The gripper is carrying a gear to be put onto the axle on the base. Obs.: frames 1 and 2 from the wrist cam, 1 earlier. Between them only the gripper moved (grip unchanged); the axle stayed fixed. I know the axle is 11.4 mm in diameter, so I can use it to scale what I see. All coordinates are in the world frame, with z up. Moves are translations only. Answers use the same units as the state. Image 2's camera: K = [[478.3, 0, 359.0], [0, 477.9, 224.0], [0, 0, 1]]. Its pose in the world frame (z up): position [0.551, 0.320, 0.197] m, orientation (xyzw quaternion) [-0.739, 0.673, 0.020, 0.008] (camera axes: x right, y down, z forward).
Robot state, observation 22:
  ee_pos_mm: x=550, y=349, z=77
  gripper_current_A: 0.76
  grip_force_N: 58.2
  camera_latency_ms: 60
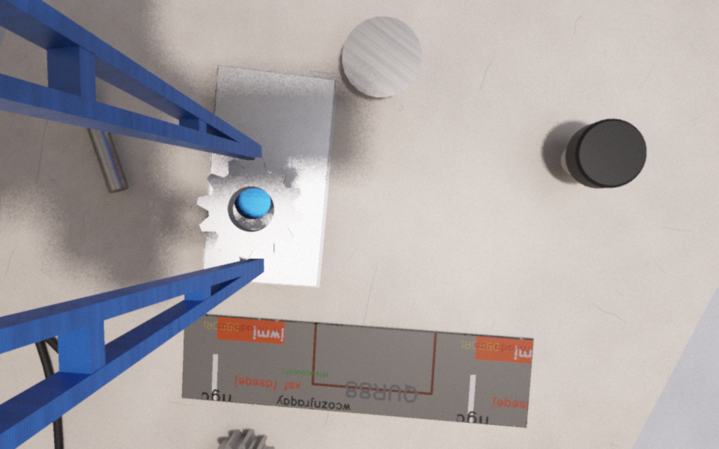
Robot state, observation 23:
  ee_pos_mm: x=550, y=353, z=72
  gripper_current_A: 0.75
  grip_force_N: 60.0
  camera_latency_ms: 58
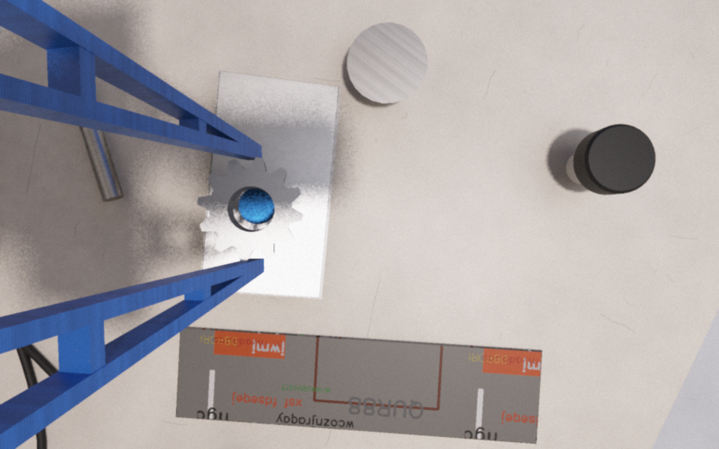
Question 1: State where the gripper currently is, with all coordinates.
x=550, y=353, z=72
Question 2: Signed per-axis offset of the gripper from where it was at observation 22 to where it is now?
x=0, y=4, z=-5
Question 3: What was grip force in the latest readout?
60.0 N
